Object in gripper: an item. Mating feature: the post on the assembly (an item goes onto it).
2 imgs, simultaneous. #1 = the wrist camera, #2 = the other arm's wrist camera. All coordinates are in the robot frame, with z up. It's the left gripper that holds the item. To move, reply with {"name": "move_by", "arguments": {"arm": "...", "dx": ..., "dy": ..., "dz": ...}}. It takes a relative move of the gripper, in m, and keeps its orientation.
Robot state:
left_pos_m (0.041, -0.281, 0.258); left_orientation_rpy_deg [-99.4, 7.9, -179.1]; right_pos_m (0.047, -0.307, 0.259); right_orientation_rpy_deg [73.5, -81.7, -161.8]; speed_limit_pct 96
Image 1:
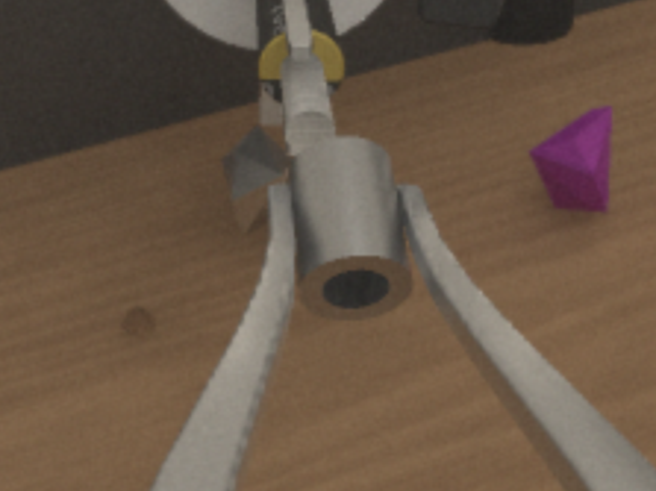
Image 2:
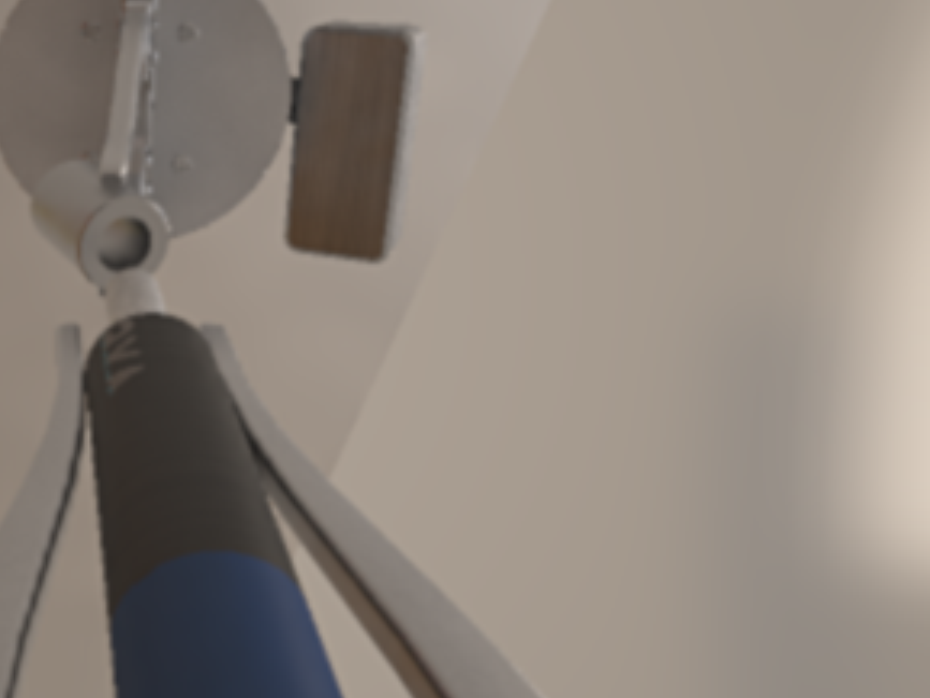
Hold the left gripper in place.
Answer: {"name": "move_by", "arguments": {"arm": "left", "dx": 0.000, "dy": 0.000, "dz": 0.000}}

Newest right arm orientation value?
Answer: [73.5, -81.7, -161.8]
